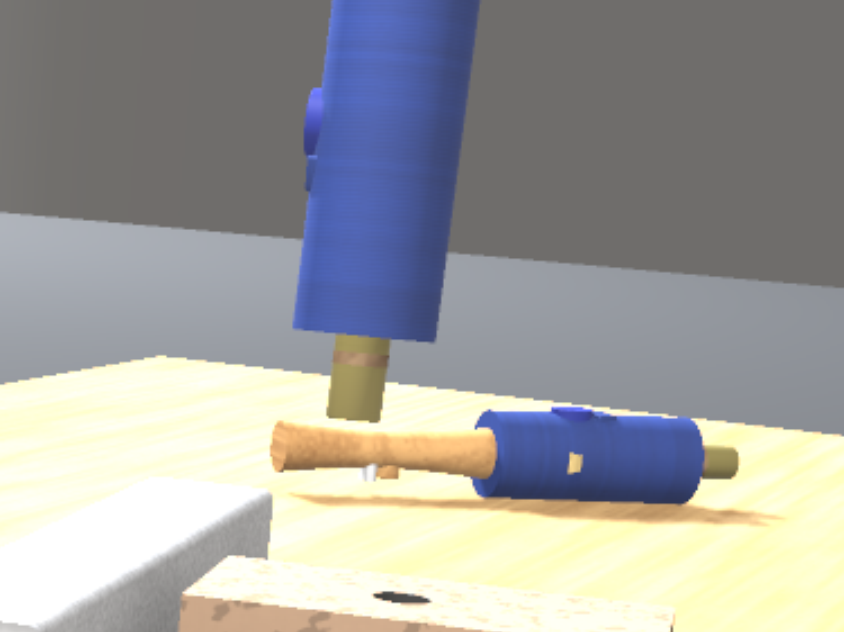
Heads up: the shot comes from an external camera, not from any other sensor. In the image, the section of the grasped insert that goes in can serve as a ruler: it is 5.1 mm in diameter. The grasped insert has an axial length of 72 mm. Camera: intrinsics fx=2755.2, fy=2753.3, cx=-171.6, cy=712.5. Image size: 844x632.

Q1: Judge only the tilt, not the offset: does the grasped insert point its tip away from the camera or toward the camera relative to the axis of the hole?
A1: Toward
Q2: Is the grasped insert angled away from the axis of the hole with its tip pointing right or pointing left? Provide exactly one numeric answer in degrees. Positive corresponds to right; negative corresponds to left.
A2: -1
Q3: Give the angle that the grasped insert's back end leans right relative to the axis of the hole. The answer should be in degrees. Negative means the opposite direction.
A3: 1
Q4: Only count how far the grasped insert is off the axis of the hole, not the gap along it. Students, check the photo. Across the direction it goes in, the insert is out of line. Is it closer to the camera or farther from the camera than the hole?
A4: Farther
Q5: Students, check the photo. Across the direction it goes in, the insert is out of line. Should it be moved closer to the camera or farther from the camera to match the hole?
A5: Closer
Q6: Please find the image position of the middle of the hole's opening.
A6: (401, 597)
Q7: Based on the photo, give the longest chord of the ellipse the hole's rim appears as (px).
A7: 58
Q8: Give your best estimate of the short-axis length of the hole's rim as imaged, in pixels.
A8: 11
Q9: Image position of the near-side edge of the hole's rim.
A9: (401, 603)
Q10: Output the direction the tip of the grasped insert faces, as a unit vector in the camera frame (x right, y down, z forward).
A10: [-0.10, 0.98, 0.16]
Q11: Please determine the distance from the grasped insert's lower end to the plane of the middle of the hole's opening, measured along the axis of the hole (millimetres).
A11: 15.9
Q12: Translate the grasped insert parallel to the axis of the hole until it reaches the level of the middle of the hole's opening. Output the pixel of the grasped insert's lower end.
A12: (335, 586)
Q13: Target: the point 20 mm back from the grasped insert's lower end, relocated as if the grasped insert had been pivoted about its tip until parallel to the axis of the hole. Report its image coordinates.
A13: (375, 202)
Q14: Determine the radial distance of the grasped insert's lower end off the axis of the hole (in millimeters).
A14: 6.8
